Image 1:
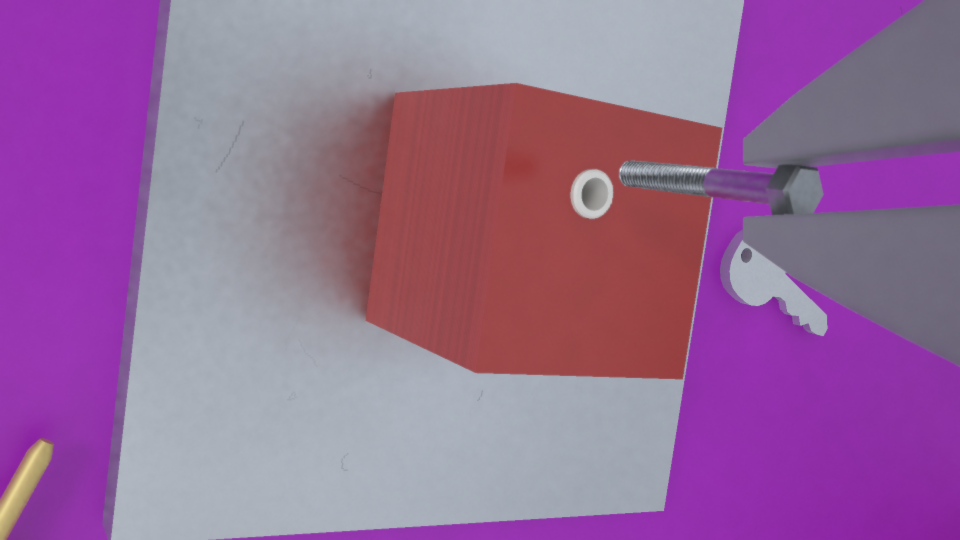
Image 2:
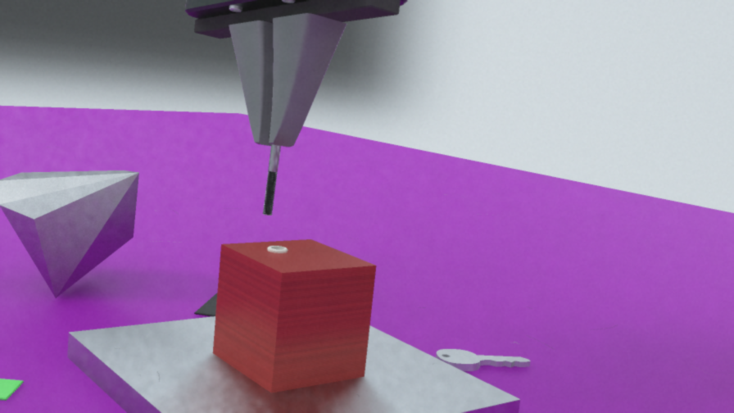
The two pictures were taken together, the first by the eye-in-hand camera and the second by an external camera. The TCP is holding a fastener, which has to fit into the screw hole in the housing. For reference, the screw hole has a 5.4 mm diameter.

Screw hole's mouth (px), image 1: (594,194)
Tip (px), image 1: (628,173)
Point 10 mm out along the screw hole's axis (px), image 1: (633,198)
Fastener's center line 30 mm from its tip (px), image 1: (788,190)
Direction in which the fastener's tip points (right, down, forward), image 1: [-0.51, -0.16, 0.84]
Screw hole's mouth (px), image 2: (277,247)
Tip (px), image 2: (267,214)
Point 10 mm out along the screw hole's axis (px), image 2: (279,223)
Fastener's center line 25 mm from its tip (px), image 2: (275,152)
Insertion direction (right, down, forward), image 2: [-0.10, 0.98, 0.17]
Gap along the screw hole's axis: 13.1 mm
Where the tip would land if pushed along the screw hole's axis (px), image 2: (264,246)
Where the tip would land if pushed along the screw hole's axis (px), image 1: (577,169)
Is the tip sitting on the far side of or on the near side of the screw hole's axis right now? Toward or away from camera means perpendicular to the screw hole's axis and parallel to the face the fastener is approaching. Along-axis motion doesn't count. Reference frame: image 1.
Near side
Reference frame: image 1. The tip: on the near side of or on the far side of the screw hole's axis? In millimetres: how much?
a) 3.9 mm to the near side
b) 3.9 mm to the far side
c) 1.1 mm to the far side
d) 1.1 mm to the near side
a
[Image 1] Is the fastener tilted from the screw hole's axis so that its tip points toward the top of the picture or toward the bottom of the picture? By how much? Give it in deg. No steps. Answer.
Up, 1°
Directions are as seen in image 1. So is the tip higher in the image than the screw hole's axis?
Yes
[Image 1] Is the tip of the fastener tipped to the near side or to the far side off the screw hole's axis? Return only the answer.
Near side
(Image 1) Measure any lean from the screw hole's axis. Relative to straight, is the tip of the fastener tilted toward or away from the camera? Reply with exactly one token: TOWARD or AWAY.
TOWARD
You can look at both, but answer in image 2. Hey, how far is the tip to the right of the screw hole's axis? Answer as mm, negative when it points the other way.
-5.3
